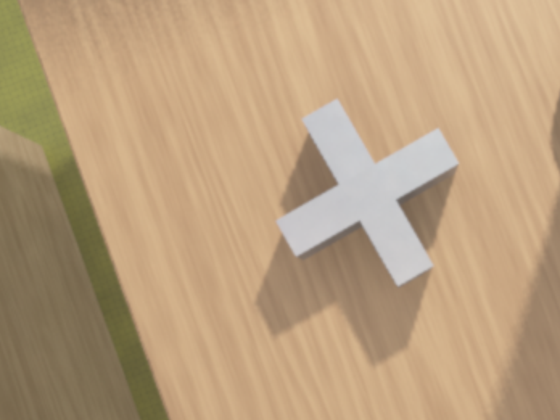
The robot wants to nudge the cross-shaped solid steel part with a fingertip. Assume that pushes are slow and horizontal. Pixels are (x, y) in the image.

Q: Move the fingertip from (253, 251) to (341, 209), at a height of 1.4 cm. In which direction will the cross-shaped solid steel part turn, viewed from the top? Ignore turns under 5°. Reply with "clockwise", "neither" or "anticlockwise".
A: neither
